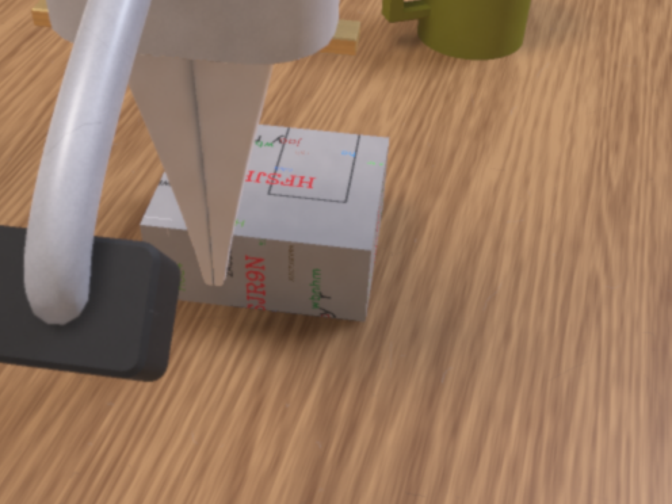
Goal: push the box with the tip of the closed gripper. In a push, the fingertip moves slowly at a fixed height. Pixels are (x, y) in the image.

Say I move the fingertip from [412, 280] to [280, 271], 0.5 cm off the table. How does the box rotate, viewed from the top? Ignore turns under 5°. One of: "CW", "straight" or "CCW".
CW
